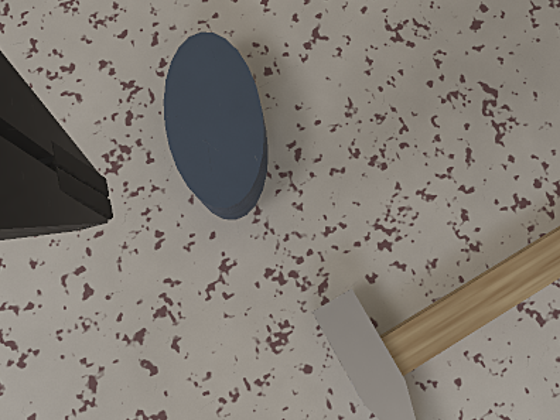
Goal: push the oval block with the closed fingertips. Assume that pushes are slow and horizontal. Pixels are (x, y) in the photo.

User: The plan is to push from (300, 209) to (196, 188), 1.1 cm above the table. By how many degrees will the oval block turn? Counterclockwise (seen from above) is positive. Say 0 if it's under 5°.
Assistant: -39
